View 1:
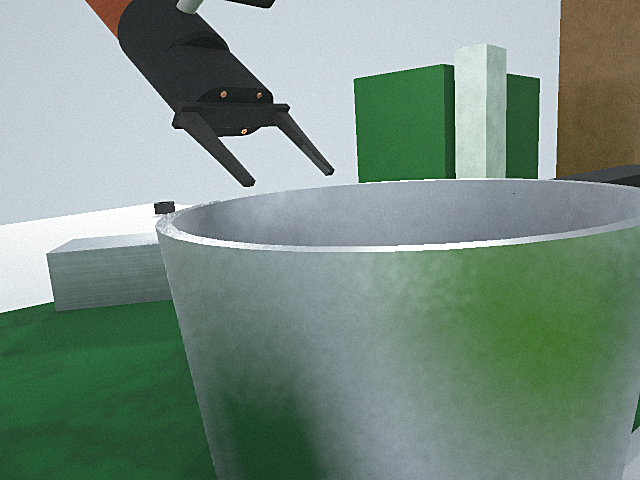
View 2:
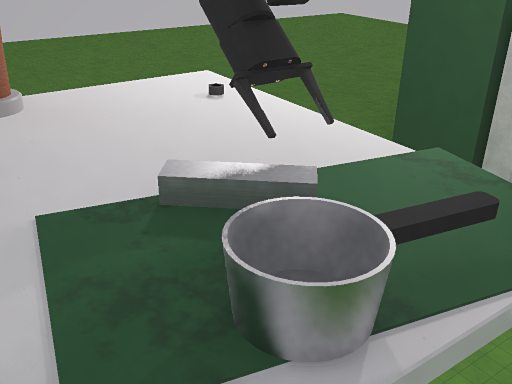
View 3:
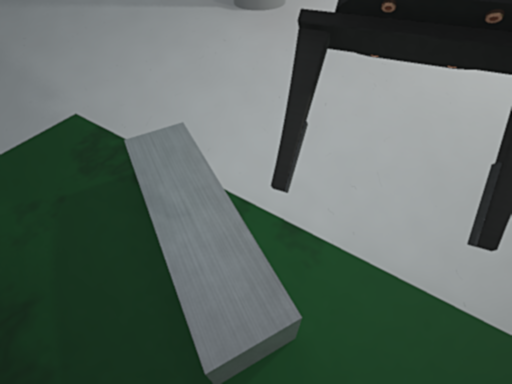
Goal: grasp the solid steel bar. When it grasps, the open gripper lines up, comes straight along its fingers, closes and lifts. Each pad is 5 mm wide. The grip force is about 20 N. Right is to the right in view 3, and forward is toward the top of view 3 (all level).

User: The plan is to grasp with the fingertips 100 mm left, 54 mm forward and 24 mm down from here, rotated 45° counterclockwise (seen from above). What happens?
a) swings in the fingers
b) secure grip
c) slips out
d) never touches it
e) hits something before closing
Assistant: c
